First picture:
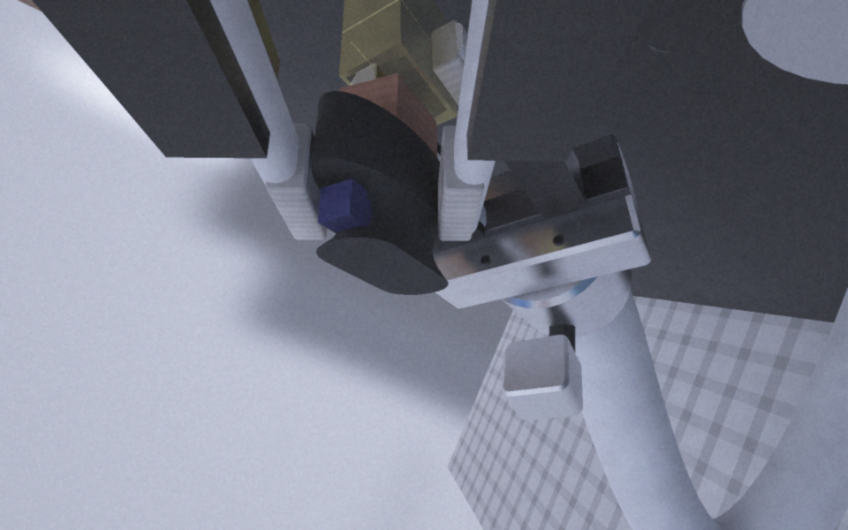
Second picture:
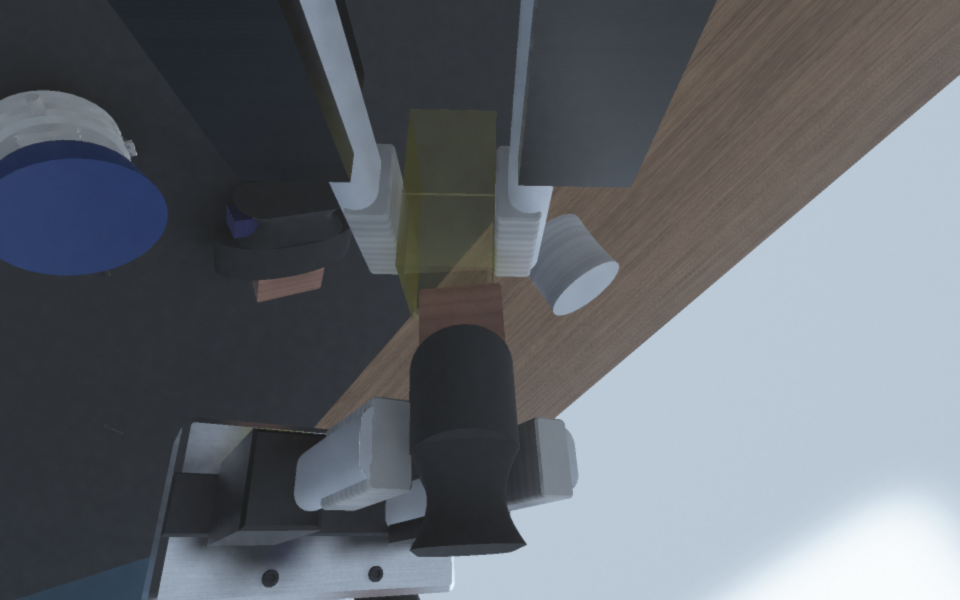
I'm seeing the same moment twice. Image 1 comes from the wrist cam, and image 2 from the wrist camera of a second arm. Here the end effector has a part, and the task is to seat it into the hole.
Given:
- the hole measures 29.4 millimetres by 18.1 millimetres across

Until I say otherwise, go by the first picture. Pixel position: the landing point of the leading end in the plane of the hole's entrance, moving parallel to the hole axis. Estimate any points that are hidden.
[392, 98]

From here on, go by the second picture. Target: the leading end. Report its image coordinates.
[458, 311]

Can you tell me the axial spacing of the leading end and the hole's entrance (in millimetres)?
3.2

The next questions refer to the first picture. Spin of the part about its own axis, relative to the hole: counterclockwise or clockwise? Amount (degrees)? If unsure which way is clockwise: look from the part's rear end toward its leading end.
3° clockwise

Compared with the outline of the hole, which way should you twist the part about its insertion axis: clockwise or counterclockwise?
Twist it counterclockwise.

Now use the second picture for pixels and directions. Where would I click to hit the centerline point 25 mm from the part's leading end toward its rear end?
[462, 415]

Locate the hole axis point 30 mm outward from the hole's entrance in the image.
[442, 424]

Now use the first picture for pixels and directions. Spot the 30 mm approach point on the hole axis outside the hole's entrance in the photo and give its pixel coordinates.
[402, 180]

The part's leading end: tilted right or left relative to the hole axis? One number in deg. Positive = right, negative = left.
+1

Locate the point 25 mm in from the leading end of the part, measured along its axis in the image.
[390, 180]

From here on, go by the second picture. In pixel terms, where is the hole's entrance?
[448, 296]

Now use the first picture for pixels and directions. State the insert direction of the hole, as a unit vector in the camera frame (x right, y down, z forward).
[-0.03, -0.90, 0.44]

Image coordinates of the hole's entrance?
[401, 97]

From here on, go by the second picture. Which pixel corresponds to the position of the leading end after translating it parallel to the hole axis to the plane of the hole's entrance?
[459, 298]

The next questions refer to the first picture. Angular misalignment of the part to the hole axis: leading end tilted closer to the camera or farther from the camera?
Closer

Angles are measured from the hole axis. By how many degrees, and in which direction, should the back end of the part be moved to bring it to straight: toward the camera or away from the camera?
5°, toward the camera

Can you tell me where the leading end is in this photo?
[392, 106]
